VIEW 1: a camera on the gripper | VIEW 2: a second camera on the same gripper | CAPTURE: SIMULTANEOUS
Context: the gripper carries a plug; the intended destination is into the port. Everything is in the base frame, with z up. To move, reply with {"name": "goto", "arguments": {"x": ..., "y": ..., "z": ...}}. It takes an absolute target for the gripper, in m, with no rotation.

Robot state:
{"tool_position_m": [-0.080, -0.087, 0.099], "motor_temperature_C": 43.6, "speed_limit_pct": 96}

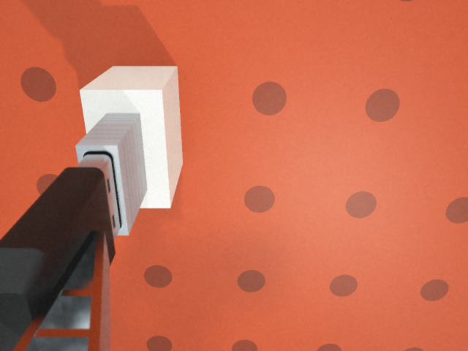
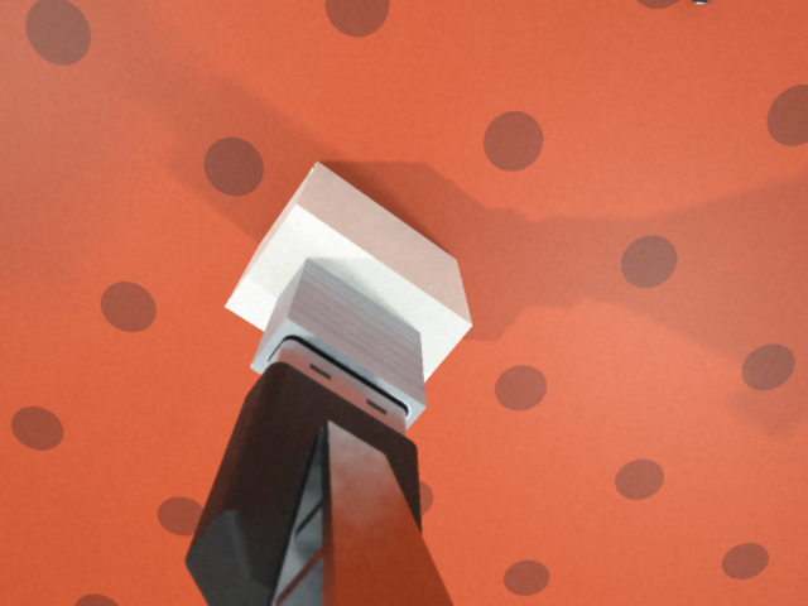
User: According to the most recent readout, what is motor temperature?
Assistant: 43.6 C
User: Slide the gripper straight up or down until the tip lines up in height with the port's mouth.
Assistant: {"name": "goto", "arguments": {"x": -0.080, "y": -0.087, "z": 0.098}}
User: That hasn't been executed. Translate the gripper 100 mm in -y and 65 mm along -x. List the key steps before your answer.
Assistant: Now at [-0.080, -0.087, 0.099]
Move by [-0.065, -0.100, 0.000]
x: -0.080 - 0.065 = -0.145
y: -0.087 - 0.100 = -0.187
z: 0.099 + 0.000 = 0.099
=> {"name": "goto", "arguments": {"x": -0.145, "y": -0.187, "z": 0.099}}
